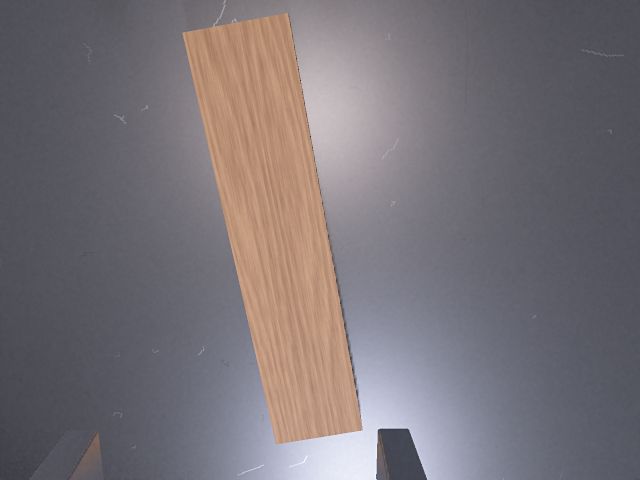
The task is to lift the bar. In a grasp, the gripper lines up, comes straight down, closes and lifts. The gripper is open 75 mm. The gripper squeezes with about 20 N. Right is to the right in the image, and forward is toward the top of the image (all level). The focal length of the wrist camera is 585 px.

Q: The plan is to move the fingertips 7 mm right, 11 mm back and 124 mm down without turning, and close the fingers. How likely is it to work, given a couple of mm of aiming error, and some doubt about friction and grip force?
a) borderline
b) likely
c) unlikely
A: b
